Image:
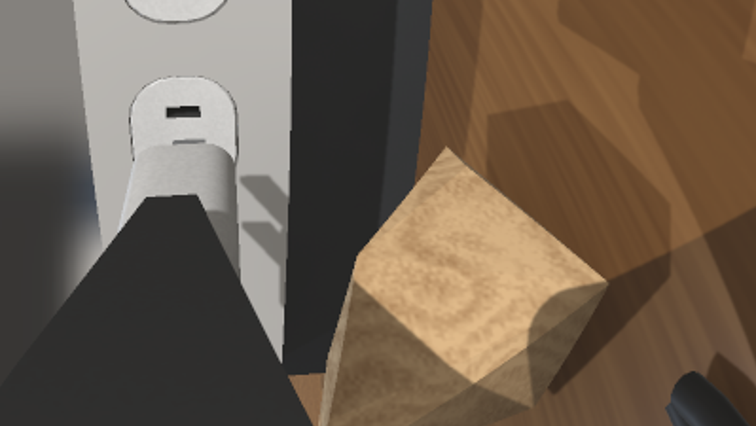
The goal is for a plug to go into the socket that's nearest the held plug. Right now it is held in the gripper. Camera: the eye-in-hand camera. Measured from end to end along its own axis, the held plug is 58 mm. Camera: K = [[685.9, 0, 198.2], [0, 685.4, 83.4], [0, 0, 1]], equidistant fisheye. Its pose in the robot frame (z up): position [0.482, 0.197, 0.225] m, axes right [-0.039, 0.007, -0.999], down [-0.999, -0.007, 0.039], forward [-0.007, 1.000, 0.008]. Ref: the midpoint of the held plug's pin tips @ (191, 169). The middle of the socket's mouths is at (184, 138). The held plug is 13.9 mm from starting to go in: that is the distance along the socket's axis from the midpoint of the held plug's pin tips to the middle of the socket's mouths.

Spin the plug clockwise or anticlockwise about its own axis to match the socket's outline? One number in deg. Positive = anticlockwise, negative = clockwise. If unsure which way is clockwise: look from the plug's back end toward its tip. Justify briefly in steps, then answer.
Across its tip, its midline runs from (176, 170) to (207, 168)
Matched to the socket, that would run from (176, 169) to (207, 169)
So it's rolled about 2° anticlockwise
Final answer: -2
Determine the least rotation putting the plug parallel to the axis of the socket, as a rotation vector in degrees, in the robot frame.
[2, -1, 0]
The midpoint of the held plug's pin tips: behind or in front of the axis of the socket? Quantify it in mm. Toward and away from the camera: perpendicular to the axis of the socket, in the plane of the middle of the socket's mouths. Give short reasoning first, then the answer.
Tip at (191, 169), socket at (184, 138)
Gap along the axis ≈ 13.9 mm
Pushed straight in, it lands at (191, 137)
Its miss has a component of 0.3 px toward the viewer
Scale that way ≈ 4.04 px/mm
Offset = 0.3 / 4.04 = 0.1 mm
Final answer: 0.1 mm in front
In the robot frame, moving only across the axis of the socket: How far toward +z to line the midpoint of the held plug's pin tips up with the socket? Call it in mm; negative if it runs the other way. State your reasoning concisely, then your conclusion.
Move to the right ≈ -1.6 mm, along [-0.05, 0.02, -1.00]
Move away from the viewer ≈ 0.1 mm, along [-0.92, 0.38, 0.06]
z: -1.6 × -1.0 + 0.1 × 0.06 = 1.6 mm
Final answer: 1.6
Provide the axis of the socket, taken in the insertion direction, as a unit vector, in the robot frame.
[0.38, 0.92, 0.00]
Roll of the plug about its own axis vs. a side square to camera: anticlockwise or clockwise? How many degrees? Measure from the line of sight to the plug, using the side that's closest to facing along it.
8 degrees anticlockwise
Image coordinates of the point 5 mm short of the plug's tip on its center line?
(190, 182)
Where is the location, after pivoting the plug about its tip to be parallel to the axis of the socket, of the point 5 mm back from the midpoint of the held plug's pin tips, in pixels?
(191, 182)
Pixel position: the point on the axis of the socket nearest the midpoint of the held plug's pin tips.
(183, 169)
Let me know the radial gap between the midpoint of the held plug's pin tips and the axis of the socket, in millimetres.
1.6
